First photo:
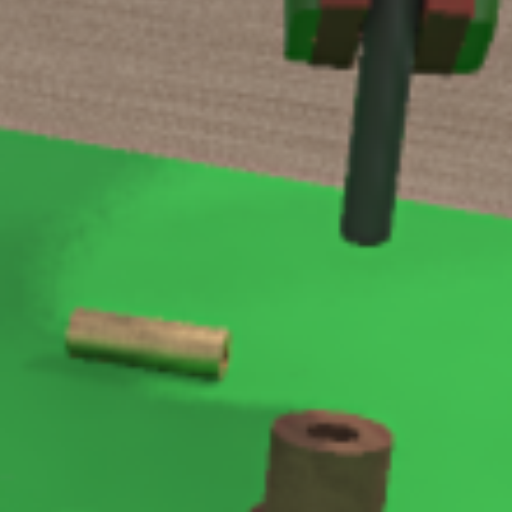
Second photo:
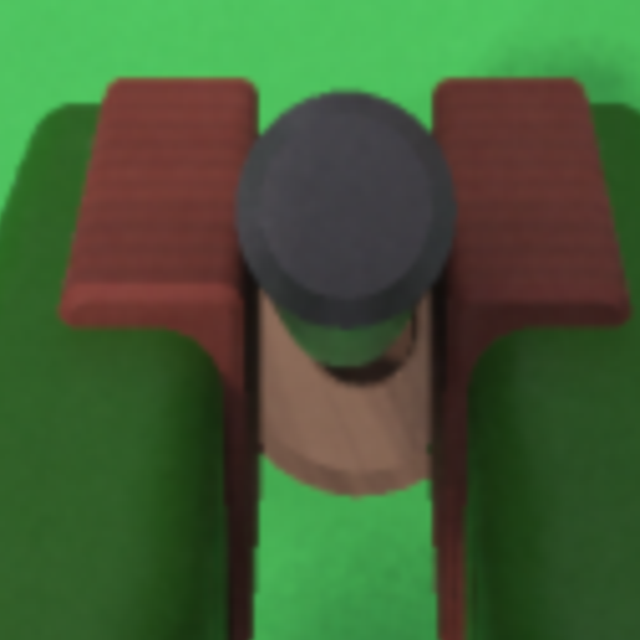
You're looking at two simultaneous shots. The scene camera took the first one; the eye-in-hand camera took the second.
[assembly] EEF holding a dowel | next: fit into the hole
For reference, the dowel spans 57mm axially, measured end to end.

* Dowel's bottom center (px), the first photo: [364, 240]
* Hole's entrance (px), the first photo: [332, 431]
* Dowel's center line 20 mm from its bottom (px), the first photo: [380, 108]
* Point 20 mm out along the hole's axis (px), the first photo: [347, 308]
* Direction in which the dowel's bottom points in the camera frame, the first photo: [-0.04, 0.91, 0.40]
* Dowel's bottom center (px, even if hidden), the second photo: [344, 294]
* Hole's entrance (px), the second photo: [361, 322]
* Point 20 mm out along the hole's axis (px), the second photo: [363, 309]
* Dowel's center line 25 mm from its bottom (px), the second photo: [345, 265]
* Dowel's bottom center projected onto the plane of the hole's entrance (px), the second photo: [344, 317]
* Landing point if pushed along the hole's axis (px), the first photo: [340, 432]
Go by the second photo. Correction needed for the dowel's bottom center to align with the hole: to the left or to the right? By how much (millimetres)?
1 mm right
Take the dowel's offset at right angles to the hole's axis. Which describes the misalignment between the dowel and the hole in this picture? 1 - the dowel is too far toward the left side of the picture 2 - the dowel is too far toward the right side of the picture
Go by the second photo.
1
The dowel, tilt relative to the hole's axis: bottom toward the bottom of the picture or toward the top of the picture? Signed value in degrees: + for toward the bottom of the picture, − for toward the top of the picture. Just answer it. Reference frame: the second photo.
0.1
